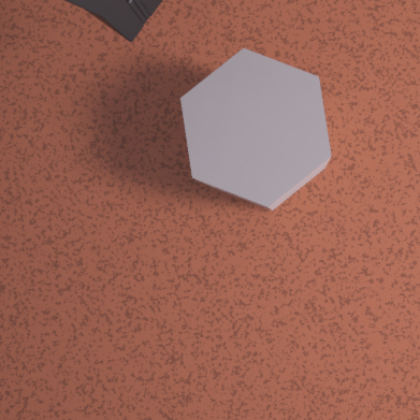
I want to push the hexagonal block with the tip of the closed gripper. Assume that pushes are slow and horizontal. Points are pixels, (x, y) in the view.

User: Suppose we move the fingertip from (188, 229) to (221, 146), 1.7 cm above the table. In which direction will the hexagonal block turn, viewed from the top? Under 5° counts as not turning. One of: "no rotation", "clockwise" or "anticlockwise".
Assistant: clockwise
